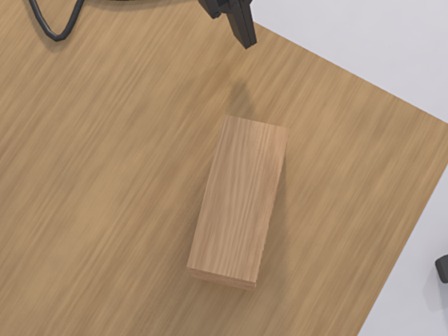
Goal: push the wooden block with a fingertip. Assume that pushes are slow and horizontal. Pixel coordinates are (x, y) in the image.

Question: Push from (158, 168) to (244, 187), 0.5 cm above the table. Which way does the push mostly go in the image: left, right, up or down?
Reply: right

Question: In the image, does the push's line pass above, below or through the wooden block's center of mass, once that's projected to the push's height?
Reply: Above it

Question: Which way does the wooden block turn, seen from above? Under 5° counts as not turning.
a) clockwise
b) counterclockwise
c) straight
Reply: a
